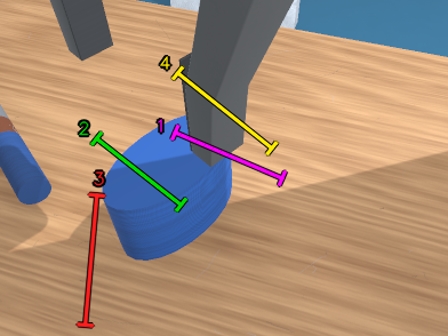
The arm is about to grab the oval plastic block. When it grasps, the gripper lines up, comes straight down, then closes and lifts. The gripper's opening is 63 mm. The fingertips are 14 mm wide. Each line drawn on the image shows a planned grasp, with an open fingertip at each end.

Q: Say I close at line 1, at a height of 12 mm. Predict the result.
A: It slips out as the fingers close.
